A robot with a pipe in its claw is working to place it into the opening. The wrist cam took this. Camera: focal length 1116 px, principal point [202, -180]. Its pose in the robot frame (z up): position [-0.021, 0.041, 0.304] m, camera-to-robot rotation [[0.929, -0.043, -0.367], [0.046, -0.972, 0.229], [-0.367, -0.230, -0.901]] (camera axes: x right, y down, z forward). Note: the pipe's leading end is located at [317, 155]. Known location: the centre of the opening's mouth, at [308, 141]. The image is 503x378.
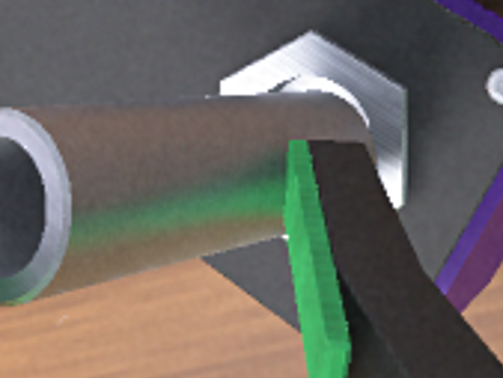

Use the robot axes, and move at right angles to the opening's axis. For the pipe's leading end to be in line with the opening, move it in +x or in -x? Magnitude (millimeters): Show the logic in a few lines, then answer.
Move right ≈ -3.7 mm, along [0.99, 0.03, -0.10]
Move down in the image ≈ -0.7 mm, along [0.03, -1.00, -0.06]
x: -3.7 × 0.99 + -0.7 × 0.03 = -3.7 mm
=> -x, 3.7 mm
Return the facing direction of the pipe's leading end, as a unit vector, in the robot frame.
[0.22, 0.05, -0.97]
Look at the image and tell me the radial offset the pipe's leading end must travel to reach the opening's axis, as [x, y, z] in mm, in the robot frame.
[-3.7, 0.6, 0.4]
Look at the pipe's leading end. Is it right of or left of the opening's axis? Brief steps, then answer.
Leading end at [317, 155], opening at [308, 141]
Gap along the axis ≈ 12.3 mm
Pushed straight in, it lands at [331, 147]
Its miss has a component of 23.3 px right
Scale that way ≈ 6.33 px/mm
Offset = 23.3 / 6.33 = 3.7 mm
=> Right
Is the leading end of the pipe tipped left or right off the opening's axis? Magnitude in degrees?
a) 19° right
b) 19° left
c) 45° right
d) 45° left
a
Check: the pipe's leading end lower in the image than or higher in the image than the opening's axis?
Lower
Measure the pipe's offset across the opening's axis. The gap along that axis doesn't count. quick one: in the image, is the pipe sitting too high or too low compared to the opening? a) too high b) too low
b
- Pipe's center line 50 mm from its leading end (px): [96, 190]
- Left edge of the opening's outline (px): [246, 139]
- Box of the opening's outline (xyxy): [246, 76, 372, 208]
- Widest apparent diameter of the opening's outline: 133 px
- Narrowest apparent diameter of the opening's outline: 124 px
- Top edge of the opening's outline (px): [307, 76]
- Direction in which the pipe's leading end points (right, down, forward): [0.57, 0.17, 0.81]
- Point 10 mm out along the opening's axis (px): [295, 148]
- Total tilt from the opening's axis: 19°
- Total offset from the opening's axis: 3.8 mm
